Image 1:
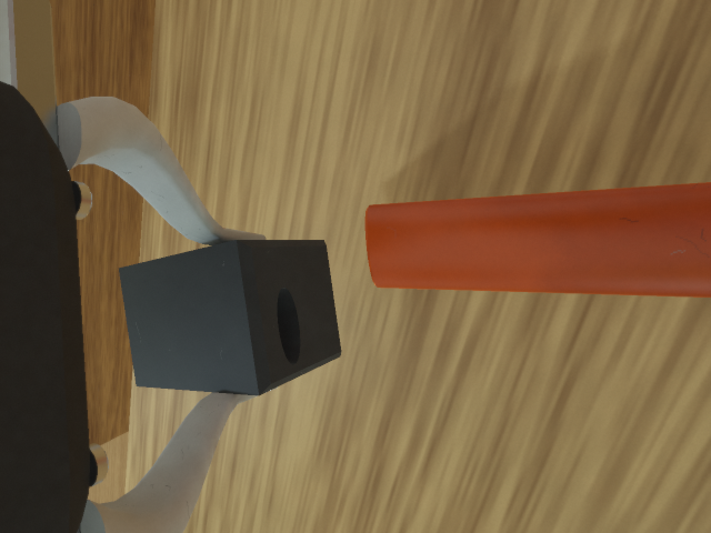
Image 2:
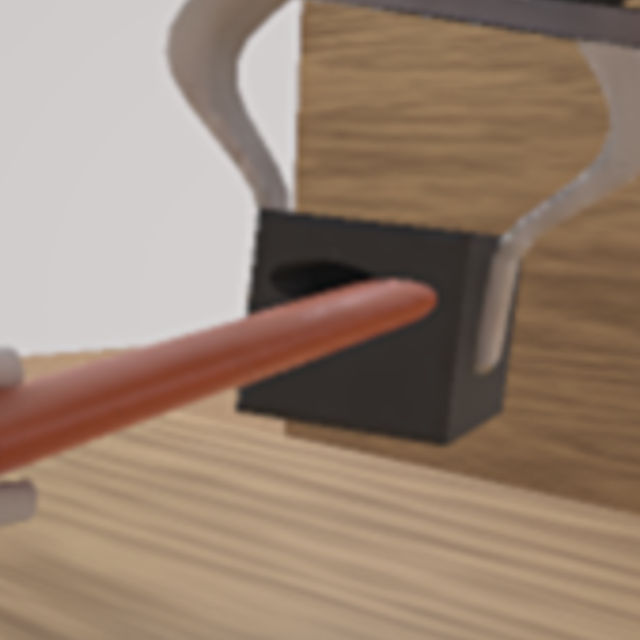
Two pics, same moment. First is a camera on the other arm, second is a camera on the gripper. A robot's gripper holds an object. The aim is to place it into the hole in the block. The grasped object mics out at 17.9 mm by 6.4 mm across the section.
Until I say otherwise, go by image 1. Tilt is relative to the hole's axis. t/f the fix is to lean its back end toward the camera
true
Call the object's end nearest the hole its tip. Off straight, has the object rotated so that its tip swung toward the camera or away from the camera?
Toward the camera
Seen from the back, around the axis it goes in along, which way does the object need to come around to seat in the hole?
Clockwise
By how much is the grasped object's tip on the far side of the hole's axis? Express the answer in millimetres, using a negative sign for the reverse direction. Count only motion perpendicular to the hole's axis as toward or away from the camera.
0.0
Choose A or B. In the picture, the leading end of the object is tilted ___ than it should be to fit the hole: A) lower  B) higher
B
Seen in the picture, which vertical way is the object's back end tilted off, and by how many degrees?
Down, 7.6°
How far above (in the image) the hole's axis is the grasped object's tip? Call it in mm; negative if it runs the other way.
15.4
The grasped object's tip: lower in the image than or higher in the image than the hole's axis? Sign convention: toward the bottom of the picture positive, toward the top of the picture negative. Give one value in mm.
-15.4
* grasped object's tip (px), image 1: (370, 247)
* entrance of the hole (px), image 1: (289, 326)
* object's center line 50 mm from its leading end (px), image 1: (671, 242)
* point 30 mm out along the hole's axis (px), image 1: (401, 319)
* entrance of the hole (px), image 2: (325, 283)
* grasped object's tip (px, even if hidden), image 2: (376, 305)
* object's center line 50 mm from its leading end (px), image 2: (173, 372)
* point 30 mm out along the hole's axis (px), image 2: (258, 286)
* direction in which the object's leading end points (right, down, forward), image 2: [0.45, -0.14, 0.88]
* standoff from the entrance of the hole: 25.0 mm
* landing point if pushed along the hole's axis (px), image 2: (420, 300)
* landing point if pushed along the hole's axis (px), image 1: (282, 263)
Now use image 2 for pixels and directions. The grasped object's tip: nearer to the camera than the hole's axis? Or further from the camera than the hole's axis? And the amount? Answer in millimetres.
nearer, 15.0 mm
